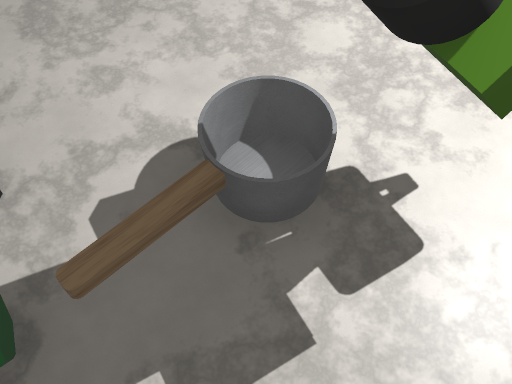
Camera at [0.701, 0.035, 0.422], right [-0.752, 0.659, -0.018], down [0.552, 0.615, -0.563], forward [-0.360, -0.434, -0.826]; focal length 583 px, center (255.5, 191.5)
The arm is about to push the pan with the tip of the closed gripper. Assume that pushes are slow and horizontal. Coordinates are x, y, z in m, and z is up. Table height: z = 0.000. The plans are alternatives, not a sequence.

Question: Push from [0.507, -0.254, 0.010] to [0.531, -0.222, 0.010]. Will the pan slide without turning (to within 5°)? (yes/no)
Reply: no

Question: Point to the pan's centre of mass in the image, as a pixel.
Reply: [258, 162]

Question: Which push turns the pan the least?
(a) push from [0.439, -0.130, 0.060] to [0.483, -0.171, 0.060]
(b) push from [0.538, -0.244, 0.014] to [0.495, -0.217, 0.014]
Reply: (a)
